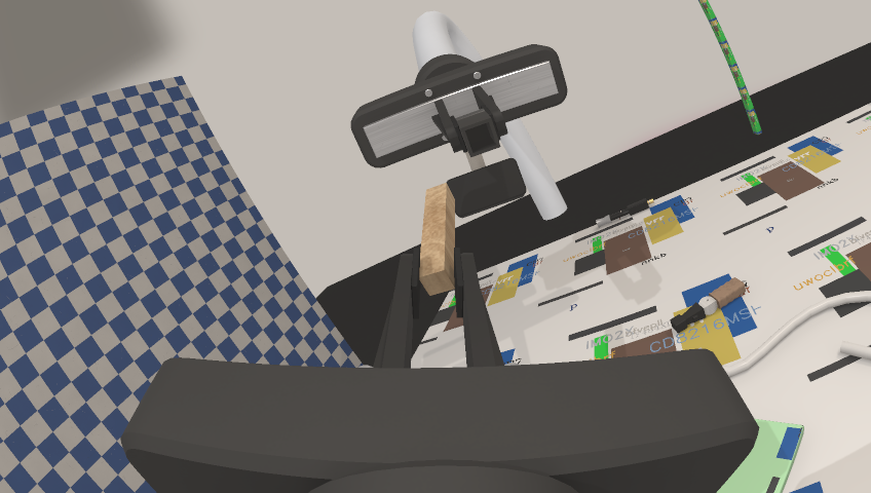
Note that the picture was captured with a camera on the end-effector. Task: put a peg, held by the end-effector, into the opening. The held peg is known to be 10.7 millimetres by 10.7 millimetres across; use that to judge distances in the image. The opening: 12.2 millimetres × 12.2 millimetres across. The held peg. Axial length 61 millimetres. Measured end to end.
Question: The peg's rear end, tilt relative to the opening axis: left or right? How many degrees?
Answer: Left, 9°
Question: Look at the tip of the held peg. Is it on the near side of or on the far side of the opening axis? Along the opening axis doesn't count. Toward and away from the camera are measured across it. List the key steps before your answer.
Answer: Tip at (440, 194), opening at (480, 137)
Gap along the axis ≈ 5.1 mm
Pushed straight in, it lands at (439, 190)
Its miss has a component of 36.6 px to the far side
Scale that way ≈ 1.91 px/mm
Offset = 36.6 / 1.91 = 19.2 mm
Final answer: Far side
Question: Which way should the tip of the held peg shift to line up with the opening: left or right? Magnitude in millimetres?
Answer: Right, 27.8 mm
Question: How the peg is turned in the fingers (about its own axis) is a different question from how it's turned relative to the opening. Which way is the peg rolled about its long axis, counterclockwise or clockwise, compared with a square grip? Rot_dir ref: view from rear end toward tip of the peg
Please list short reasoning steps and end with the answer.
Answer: Across its tip, its midline runs from (430, 198) to (450, 191)
Square in the fingers, that would run from (429, 194) to (451, 194)
So it's rolled about 23° counterclockwise
Final answer: Counterclockwise
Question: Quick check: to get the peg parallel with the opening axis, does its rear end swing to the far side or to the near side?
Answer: Near side
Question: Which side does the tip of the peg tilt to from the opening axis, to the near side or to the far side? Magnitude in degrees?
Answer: Near side, 9°
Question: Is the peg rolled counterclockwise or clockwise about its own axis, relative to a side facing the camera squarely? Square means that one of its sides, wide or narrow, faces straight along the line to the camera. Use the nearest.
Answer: Counterclockwise
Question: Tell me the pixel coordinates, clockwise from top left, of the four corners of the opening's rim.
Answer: (464, 130), (488, 122), (496, 144), (473, 153)
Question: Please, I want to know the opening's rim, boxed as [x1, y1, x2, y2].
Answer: [464, 122, 496, 153]
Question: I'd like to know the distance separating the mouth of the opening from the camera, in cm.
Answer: 20.9 cm
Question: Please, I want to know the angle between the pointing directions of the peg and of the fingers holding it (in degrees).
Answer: 10°
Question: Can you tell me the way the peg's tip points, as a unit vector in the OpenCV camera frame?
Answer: [0.03, -0.65, 0.76]
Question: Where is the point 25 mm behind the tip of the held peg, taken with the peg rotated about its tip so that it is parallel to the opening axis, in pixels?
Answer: (444, 216)
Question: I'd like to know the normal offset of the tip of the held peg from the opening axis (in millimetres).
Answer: 33.7 mm
